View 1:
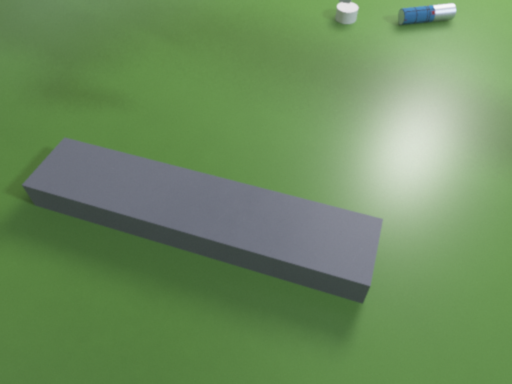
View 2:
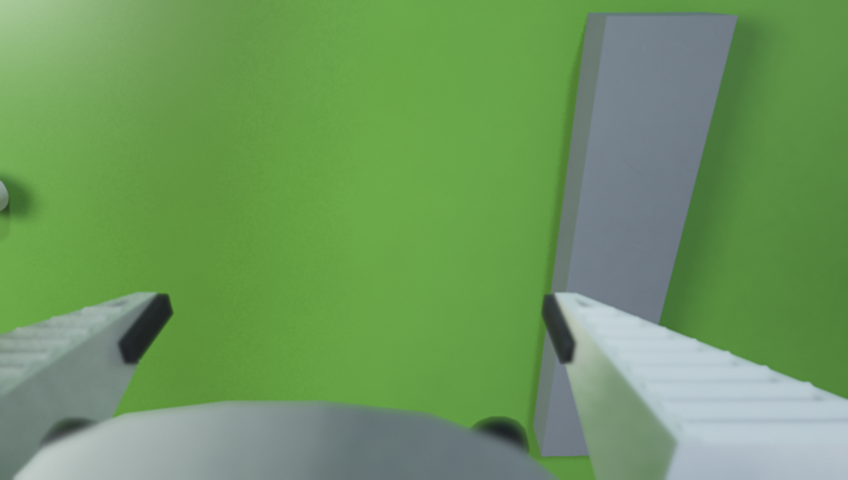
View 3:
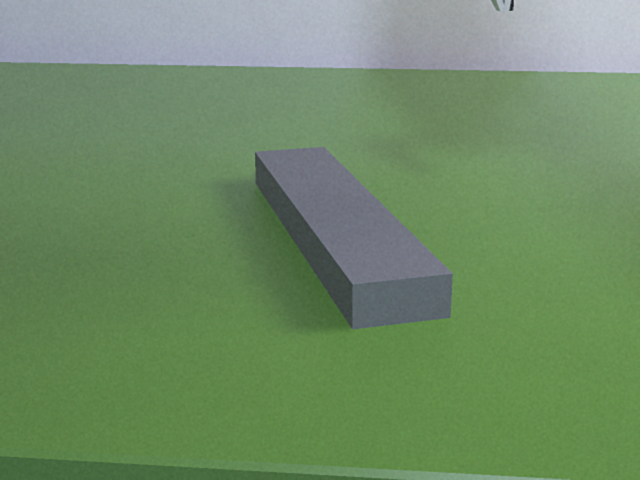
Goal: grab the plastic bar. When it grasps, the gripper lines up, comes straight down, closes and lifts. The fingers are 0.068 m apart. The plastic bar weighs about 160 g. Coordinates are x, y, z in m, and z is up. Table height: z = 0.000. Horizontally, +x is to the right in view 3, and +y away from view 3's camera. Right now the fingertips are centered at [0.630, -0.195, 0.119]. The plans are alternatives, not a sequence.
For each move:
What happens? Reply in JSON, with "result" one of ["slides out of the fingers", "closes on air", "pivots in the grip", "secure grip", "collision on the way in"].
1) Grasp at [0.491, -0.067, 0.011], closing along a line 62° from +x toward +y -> {"result": "slides out of the fingers"}
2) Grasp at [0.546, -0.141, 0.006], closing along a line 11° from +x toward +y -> {"result": "collision on the way in"}
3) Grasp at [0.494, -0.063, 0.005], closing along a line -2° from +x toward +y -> {"result": "slides out of the fingers"}
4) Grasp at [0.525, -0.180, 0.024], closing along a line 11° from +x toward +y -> {"result": "closes on air"}
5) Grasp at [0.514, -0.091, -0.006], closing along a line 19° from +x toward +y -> {"result": "collision on the way in"}
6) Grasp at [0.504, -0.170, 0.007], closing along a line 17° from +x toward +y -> {"result": "collision on the way in"}
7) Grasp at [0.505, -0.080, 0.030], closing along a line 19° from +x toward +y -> {"result": "closes on air"}
